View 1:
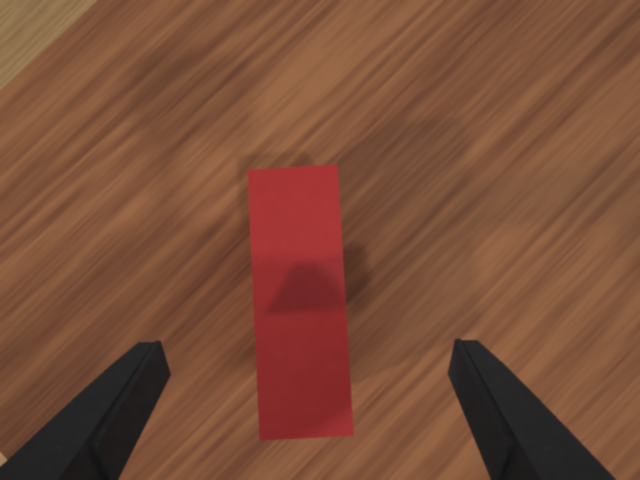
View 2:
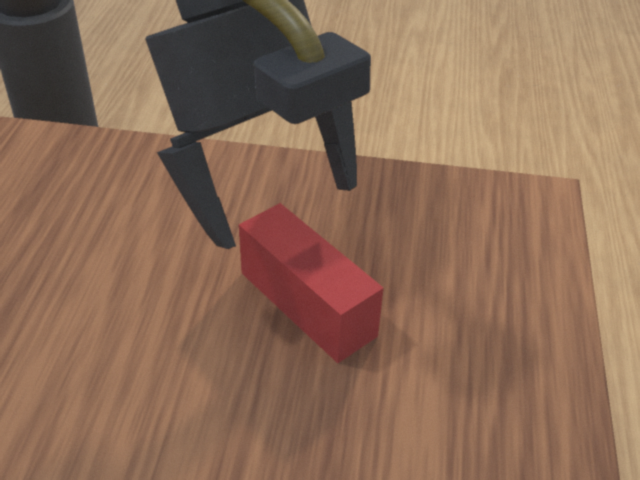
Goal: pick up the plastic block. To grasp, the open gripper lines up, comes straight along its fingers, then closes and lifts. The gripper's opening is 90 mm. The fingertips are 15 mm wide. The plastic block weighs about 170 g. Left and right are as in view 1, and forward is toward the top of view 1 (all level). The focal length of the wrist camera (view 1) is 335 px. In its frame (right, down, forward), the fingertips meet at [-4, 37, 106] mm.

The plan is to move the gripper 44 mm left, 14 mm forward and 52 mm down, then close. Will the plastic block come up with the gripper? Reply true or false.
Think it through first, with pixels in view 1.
Open fingertips: [127, 294] and [315, 293]
Their height above the table: 22 mm
Way in: a finger hits the plastic block at [315, 359].
Answer: false
